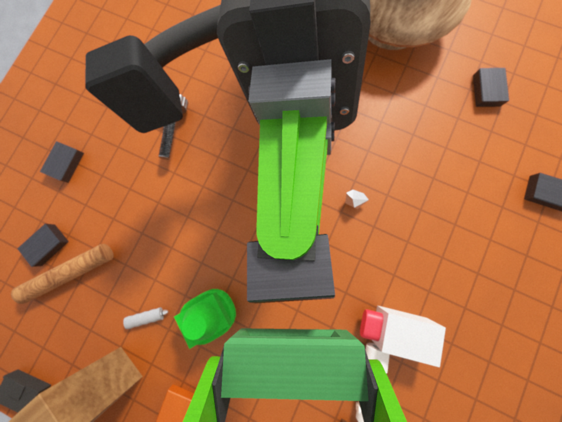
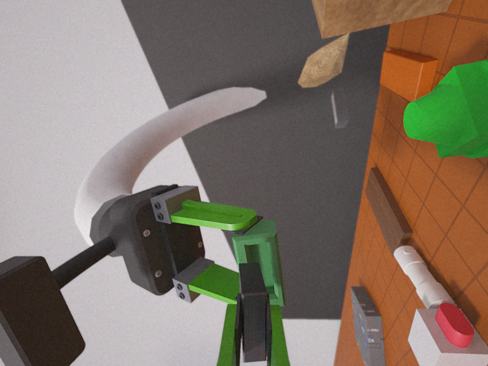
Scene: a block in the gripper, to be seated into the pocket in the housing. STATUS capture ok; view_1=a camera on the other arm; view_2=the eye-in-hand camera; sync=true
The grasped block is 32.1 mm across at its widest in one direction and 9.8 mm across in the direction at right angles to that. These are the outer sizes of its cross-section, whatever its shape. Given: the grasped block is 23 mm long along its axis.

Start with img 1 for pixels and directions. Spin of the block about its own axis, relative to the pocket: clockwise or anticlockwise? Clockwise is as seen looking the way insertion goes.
Clockwise
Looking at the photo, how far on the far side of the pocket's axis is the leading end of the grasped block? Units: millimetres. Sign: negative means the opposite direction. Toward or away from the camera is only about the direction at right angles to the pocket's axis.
-7.3
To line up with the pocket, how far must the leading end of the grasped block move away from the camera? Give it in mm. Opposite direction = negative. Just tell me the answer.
7.3
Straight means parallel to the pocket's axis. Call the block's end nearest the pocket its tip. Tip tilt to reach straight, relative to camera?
7° away from the camera.
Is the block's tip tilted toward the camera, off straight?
Yes.
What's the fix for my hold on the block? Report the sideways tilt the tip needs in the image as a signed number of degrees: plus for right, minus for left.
-3°
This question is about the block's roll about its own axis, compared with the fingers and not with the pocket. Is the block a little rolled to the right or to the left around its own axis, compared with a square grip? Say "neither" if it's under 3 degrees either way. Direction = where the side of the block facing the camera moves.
neither
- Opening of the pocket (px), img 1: (289, 332)
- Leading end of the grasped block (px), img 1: (292, 300)
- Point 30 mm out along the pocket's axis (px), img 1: (289, 255)
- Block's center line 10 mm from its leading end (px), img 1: (290, 273)
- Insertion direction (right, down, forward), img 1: [-0.01, 0.96, -0.27]
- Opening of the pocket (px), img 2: (262, 272)
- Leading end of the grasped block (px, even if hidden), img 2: (249, 291)
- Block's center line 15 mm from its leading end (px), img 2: (252, 314)
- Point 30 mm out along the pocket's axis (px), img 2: (265, 318)
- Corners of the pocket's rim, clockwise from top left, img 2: (248, 247), (267, 244), (275, 296), (256, 298)
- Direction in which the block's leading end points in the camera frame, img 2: [-0.07, -0.19, 0.98]
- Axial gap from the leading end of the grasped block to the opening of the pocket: 12.3 mm
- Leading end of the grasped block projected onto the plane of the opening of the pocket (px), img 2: (249, 275)
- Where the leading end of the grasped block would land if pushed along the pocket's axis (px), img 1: (292, 336)
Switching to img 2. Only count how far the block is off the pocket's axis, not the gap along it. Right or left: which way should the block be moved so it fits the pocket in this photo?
right
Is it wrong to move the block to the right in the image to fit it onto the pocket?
No
